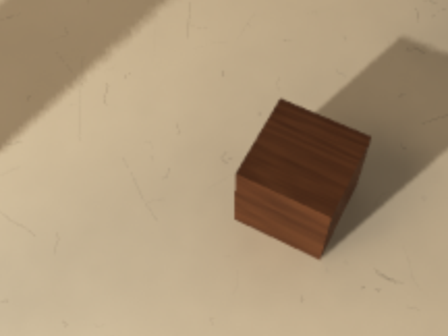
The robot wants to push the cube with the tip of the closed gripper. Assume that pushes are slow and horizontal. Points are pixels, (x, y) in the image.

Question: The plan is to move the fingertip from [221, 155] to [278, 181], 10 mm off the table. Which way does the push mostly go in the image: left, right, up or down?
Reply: right

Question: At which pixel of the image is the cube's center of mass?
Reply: [300, 179]

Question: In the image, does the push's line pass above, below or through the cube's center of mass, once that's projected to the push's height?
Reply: Through it

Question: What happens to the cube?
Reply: It slides along with almost no turn.
